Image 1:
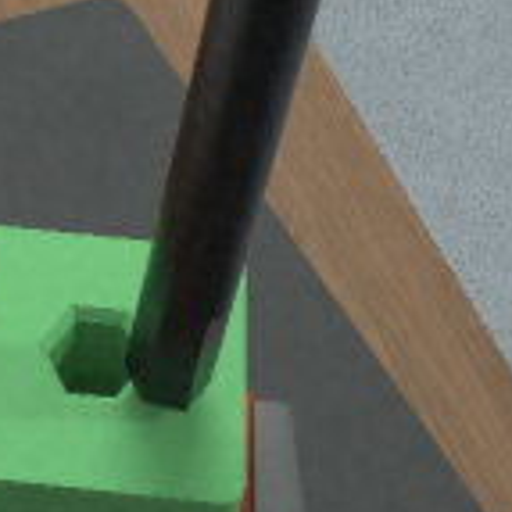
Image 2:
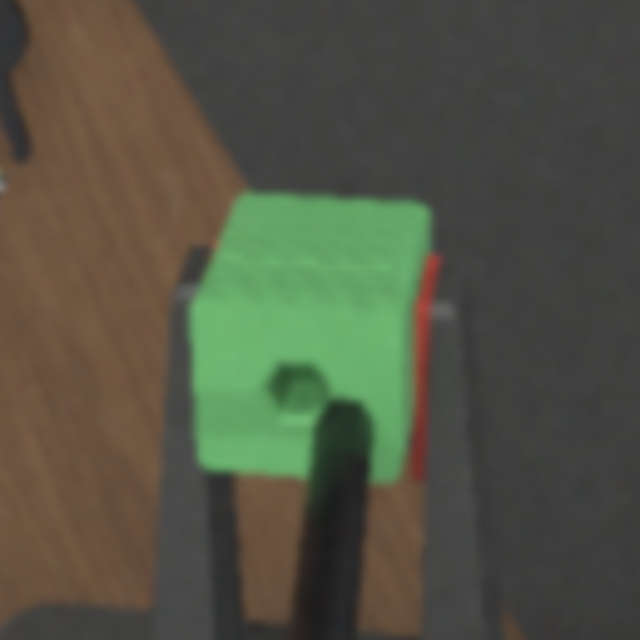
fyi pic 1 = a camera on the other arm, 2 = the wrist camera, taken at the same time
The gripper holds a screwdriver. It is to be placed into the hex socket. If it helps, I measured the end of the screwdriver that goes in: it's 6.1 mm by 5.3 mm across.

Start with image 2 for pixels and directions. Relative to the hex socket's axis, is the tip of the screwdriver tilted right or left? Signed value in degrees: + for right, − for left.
-5.0

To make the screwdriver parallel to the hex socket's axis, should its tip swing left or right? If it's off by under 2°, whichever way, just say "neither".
Right

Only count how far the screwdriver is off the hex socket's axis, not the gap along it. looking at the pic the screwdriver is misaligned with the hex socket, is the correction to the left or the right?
to the left

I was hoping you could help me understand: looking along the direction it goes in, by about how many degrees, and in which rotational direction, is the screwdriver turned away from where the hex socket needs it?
4.1° clockwise

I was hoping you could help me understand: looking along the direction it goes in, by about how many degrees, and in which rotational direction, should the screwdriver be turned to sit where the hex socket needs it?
4.1° counterclockwise

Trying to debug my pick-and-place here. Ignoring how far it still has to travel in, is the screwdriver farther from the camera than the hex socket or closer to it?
Farther

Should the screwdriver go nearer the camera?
Yes
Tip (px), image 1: [166, 375]
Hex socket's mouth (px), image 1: [95, 351]
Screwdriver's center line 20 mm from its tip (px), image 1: [217, 178]
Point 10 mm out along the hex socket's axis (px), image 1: [102, 257]
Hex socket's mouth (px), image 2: [297, 393]
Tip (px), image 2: [345, 418]
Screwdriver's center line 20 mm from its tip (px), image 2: [332, 537]
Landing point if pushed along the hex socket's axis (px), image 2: [346, 414]
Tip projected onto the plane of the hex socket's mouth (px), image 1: [165, 384]

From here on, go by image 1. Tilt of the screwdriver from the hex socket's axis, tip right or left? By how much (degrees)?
5.1° left

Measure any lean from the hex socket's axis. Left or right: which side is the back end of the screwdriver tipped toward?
Right
